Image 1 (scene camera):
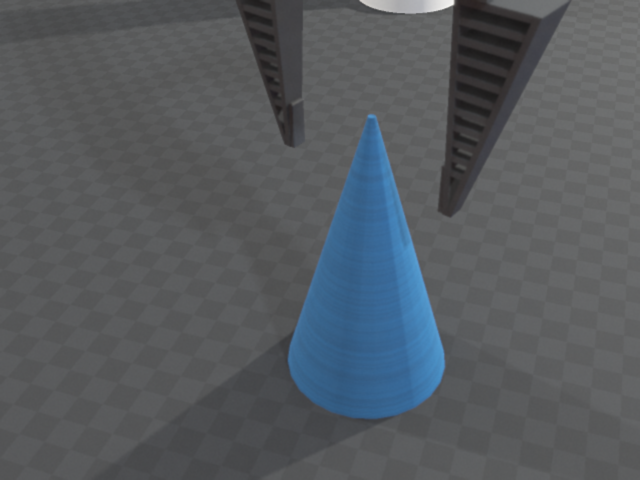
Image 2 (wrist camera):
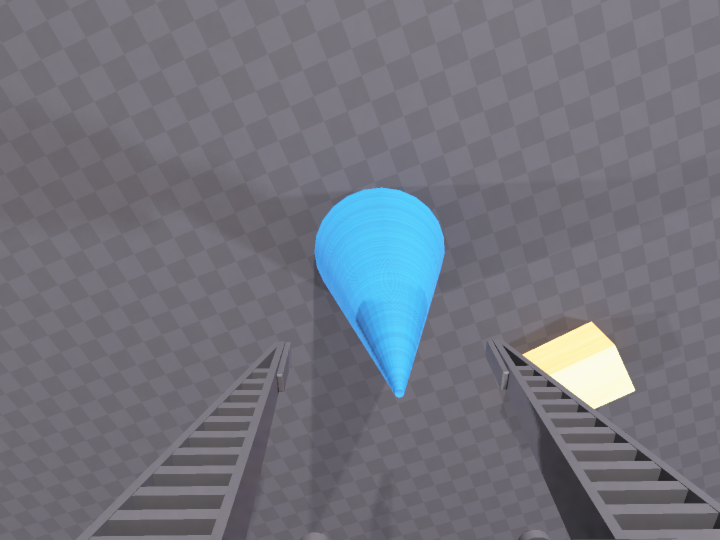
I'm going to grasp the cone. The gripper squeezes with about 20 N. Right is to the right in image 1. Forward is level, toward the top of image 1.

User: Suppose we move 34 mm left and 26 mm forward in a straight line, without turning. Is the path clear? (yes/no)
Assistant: no
